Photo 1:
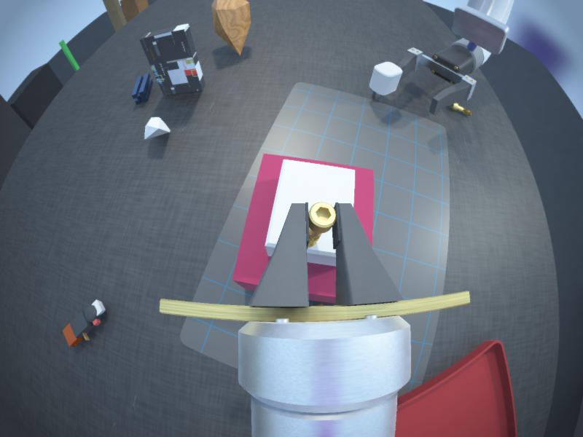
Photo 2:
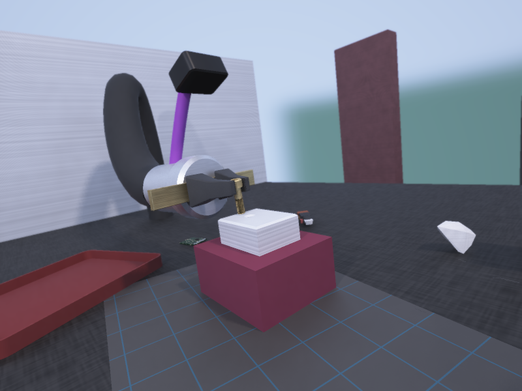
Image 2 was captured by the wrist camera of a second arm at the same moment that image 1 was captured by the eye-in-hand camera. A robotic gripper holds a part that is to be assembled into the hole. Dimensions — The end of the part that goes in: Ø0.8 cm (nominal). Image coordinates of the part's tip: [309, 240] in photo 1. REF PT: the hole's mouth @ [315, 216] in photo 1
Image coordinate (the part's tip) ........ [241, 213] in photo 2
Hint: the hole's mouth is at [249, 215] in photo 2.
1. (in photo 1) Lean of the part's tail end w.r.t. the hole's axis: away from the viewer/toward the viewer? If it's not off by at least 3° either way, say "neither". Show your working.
If it were straight, the part would be seen about 18° from end-on
It's seen about 22° from end-on
Its tail end leans 22 - 18 = 4° away from the viewer, so its bottom points toward the viewer
=> Away
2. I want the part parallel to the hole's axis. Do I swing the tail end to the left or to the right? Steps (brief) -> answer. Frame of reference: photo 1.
Bottom at [309, 240]
30 mm back along its center line: [321, 218]
If it were straight, that would be at [314, 220]
The difference has a component of 5.9 px to the right
At about 2.24 px/mm, that's 5.9 / 2.24 = 2.6 mm
Its tail end leans asin(2.6 / 30) = 5° that way, so its bottom points to the left
=> Left
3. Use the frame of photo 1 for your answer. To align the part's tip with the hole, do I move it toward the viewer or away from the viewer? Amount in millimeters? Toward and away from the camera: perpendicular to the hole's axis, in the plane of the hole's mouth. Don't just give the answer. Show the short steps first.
Photo 1: bottom at [309, 240], hole at [315, 216]
Photo 2: bottom at [241, 213], hole at [249, 215]
Let g be the gap along the axis, d the offset away from photo 1's camera, and s the offset to the right in photo 1
s ≈ 0.2 mm
In photo 1 it looks -14.1 mm out along the axis: 0.41 g + 0.91 d = -14.1
In photo 2 it looks 3.9 mm out along the axis: 0.97 g - 0.19 d - 0.11 s = 3.9
Solving: g = 0.9 mm, d = -15.9 mm
=> 15.9 mm away
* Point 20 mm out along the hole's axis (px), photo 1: [319, 200]
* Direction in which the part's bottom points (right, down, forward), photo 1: [-0.10, 0.43, 0.90]
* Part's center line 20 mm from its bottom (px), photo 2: [237, 194]
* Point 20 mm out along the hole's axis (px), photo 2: [247, 195]
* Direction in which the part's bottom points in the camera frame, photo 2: [0.16, 0.95, 0.26]
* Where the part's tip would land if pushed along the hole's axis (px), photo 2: [241, 213]
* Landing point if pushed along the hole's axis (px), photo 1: [309, 241]
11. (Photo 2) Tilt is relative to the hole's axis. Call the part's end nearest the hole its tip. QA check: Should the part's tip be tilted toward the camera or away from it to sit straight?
The tip should be tilted 5° toward the camera.
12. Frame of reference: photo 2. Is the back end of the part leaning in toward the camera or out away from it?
toward
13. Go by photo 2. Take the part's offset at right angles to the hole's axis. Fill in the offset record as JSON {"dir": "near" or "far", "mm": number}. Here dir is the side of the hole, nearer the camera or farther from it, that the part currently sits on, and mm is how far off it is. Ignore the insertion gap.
{"dir": "far", "mm": 13.8}
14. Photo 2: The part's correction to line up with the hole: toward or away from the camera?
Toward
